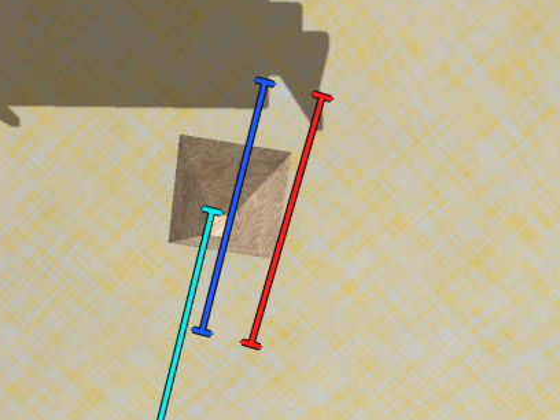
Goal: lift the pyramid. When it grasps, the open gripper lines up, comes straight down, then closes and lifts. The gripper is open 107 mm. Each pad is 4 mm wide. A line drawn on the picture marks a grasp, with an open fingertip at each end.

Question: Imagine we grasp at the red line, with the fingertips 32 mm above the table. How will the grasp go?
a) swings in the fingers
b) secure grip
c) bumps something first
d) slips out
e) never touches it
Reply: e
